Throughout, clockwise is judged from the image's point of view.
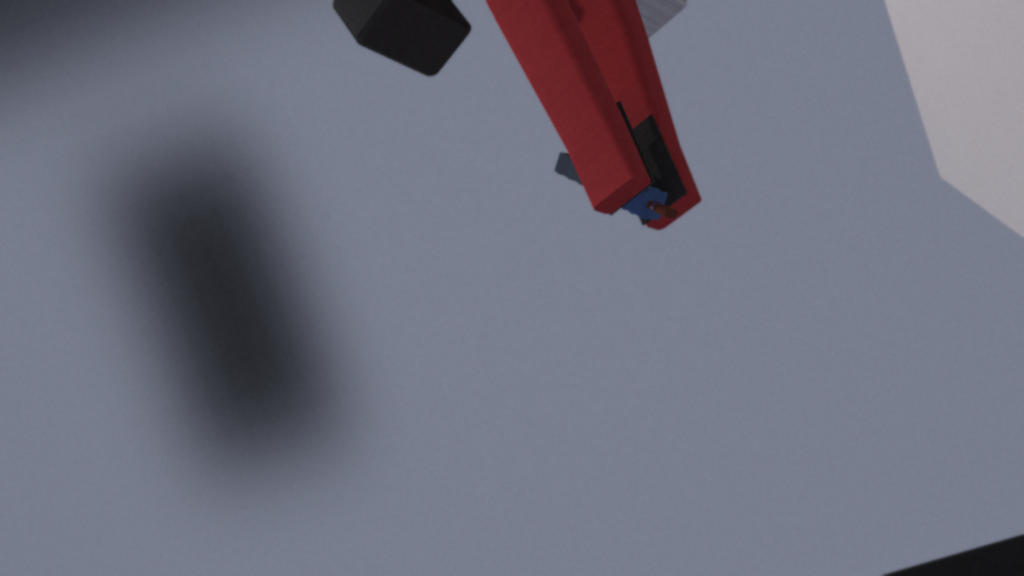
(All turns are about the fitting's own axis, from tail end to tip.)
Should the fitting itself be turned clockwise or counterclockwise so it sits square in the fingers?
Clockwise
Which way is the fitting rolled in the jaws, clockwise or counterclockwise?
Counterclockwise
